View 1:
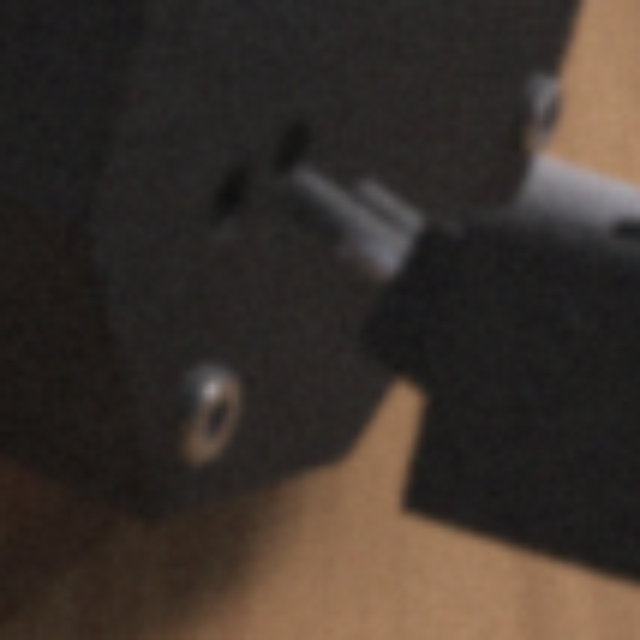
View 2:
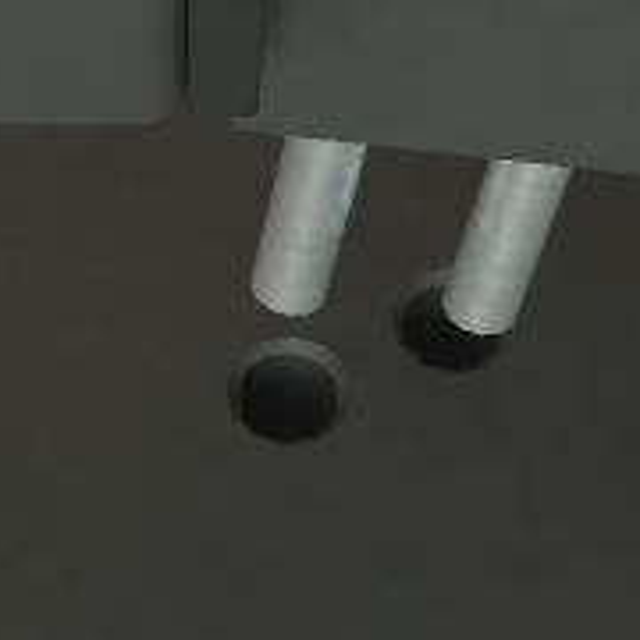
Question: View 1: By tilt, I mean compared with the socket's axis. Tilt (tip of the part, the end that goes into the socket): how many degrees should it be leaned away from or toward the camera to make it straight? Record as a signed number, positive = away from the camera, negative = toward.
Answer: -7°
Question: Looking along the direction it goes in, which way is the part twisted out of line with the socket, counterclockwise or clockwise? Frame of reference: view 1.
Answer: It's twisted 26° clockwise out of line.
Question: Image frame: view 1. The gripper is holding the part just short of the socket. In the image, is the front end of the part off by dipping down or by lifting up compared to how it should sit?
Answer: up
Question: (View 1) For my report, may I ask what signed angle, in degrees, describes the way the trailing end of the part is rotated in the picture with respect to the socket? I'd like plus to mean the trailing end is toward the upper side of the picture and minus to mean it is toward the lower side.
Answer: -13°
